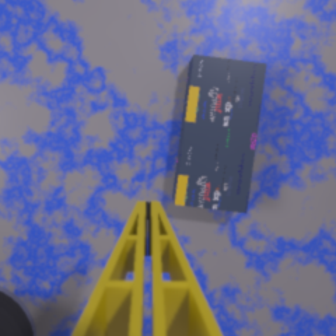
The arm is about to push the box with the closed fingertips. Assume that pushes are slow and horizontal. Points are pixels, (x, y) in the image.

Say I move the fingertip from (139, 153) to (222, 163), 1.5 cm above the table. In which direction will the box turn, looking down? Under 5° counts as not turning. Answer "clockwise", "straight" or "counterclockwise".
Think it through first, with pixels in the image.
In the image, it goes mostly right.
The center of mass is at (216, 134).
The push's line passes below the center of mass.
Pushing right, below the center of mass, turns it counterclockwise.
Answer: counterclockwise
